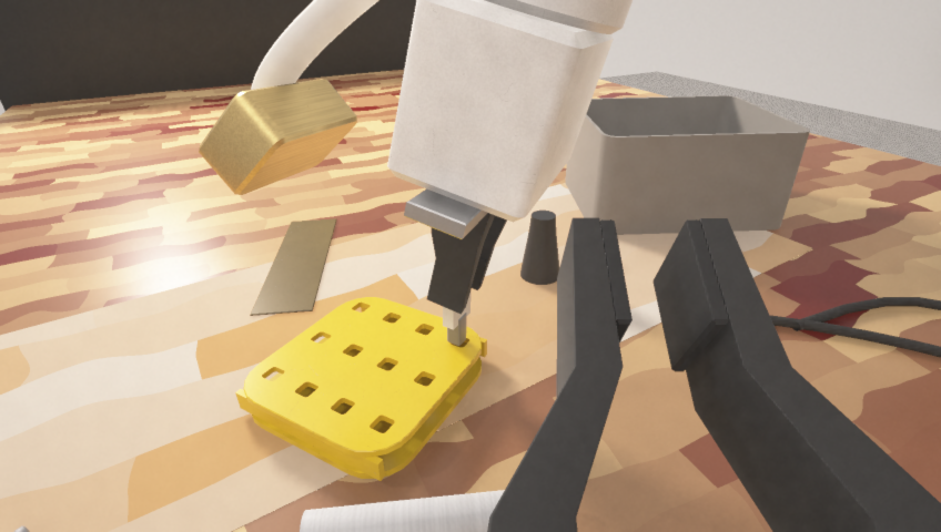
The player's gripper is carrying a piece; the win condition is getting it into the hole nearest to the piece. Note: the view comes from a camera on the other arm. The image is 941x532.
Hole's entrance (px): [459, 341]
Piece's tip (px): [456, 339]
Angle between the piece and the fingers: 13.0°
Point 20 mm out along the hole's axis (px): [458, 309]
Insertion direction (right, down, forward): [0.01, 0.87, 0.50]
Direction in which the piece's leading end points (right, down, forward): [-0.02, 0.86, 0.51]
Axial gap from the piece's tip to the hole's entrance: 1.0 mm
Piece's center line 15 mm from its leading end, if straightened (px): [455, 315]
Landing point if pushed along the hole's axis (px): [456, 341]
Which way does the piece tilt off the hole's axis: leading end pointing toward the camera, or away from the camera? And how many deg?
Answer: Away, 1.0°
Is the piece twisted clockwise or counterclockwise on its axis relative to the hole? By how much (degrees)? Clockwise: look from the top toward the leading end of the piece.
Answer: Can't tell exactly from this view: probably between 22.0° clockwise and 6.0° counterclockwise. I'd look again from closer, or from another side.
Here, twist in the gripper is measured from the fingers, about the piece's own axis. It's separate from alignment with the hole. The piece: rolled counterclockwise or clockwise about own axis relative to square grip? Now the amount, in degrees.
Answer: Hard to tell from this view: probably between 15.0° clockwise and 13.0° counterclockwise. I'd look again from closer, or from another side.
